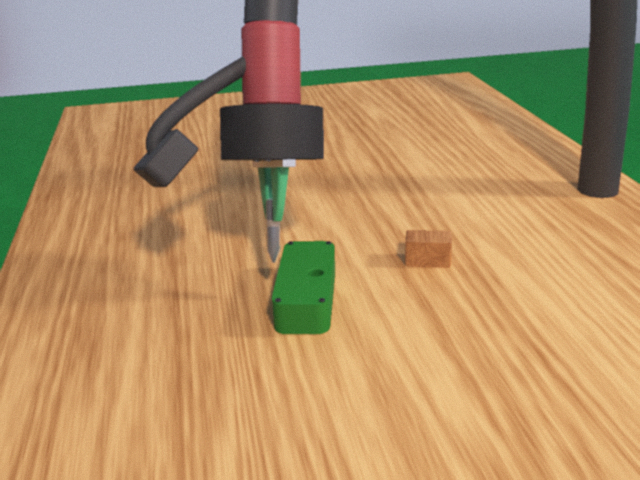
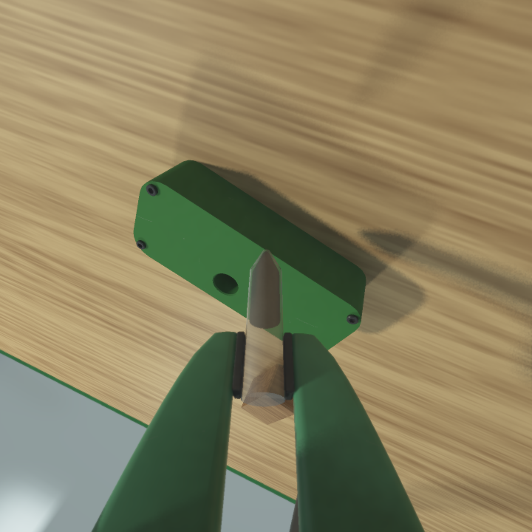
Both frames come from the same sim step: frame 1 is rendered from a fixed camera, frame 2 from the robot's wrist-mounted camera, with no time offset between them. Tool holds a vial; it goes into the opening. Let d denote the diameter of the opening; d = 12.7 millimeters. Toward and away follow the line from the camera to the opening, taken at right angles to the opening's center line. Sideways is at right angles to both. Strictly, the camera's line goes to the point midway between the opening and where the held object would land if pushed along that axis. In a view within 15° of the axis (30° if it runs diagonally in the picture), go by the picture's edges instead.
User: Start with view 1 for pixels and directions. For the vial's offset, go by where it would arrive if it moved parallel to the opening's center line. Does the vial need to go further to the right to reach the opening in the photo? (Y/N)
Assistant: Y
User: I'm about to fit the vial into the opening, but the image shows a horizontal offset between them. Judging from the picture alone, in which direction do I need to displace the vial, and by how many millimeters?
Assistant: Right, 34.0 mm.
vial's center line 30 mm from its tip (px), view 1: x=273, y=226
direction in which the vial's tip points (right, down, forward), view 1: [0.01, 1.00, 0.10]
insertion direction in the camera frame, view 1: [0.04, 0.90, 0.44]
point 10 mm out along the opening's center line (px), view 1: x=315, y=261
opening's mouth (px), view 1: x=315, y=272
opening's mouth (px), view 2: x=225, y=284
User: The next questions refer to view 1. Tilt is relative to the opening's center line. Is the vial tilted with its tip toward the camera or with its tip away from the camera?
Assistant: It's tilted 21° with its tip toward the camera.
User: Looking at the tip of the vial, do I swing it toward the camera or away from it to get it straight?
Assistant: Away
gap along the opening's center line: 5.4 mm
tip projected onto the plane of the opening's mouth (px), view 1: x=274, y=268
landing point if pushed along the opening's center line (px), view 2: x=270, y=244
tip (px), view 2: x=266, y=252
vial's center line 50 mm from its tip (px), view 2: x=263, y=388
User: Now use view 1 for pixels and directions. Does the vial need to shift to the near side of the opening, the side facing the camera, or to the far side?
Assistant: near
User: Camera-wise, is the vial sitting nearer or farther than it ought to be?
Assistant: farther
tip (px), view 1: x=273, y=262
